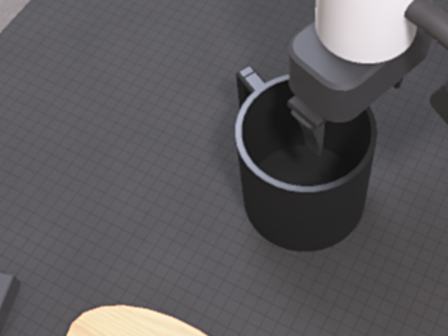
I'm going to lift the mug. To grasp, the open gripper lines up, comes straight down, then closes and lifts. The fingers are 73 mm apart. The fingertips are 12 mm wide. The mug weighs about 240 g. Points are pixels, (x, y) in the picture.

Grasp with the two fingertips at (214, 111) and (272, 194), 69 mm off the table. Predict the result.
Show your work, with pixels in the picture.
Way in: a finger hits the mug at (274, 178).
Answer: A finger hits the mug on the way in.
